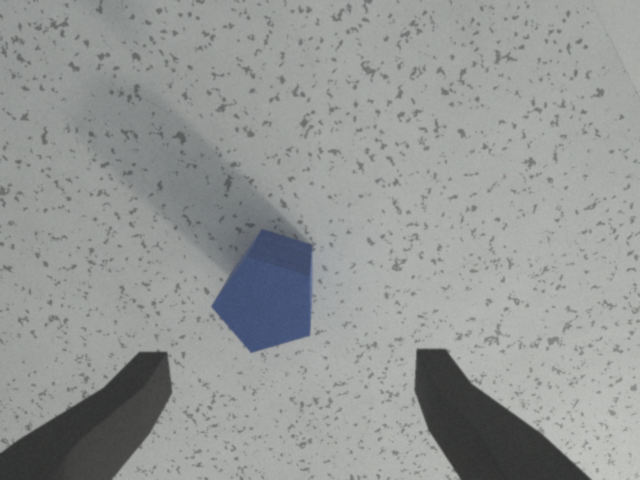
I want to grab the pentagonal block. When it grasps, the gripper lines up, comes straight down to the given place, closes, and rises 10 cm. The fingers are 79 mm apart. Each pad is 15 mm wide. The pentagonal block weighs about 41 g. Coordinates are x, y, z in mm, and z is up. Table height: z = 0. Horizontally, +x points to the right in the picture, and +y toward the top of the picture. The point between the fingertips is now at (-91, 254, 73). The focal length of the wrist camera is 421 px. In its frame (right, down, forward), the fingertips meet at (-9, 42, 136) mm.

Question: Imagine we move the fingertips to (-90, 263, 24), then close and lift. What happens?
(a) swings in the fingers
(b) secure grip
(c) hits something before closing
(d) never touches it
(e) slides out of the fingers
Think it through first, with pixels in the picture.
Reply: Open fingertips: (210, 289) and (394, 287)
Their height above the table: 24 mm
Way in: clear.
The fingers overlap it by 19 mm from their tips.
Width at the pads: 37 mm
Once gripped, the pads press on it head-on.
Weight: about 41 g
Center of mass: (271, 285), 2 mm horizontally from the middle of where it's gripped
The pads can hold that.
Answer: b
